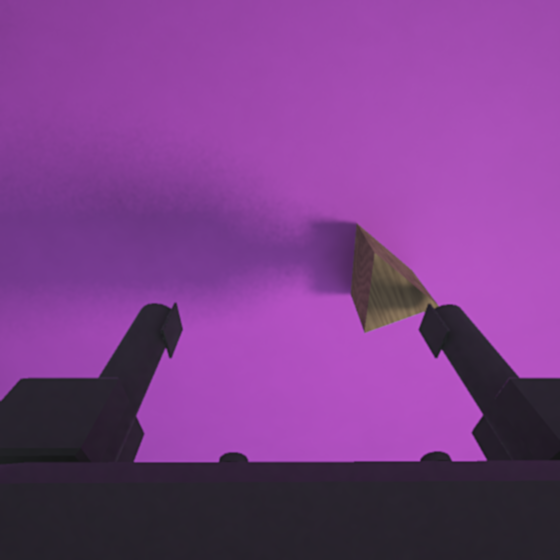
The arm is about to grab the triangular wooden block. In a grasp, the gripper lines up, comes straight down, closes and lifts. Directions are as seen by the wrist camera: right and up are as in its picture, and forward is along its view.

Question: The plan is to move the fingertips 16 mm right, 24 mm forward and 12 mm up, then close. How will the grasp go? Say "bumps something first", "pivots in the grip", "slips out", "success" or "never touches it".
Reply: success

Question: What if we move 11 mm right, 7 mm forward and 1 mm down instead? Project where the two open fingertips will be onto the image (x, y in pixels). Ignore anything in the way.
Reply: (212, 315) and (439, 316)

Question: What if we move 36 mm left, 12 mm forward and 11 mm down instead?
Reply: (103, 339) and (323, 340)
